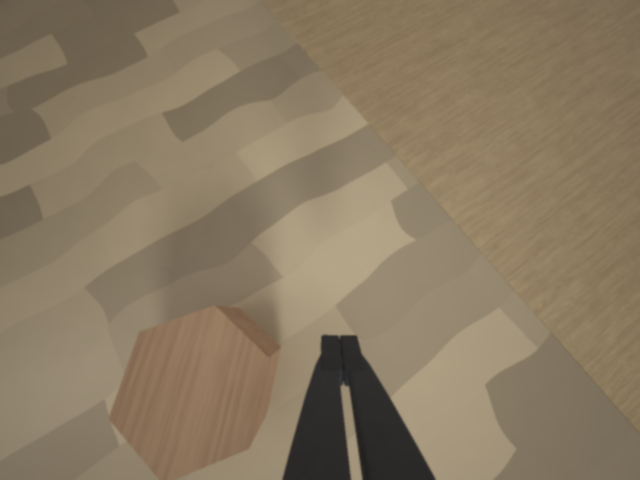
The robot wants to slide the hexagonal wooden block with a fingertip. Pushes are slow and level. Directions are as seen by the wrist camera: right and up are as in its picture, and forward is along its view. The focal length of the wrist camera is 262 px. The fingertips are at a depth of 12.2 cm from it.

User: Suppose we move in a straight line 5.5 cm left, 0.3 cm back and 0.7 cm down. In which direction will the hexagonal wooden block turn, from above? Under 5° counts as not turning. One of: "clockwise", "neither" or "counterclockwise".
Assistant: counterclockwise

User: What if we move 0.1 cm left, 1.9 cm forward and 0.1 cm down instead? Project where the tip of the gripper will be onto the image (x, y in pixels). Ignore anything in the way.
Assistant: (334, 329)
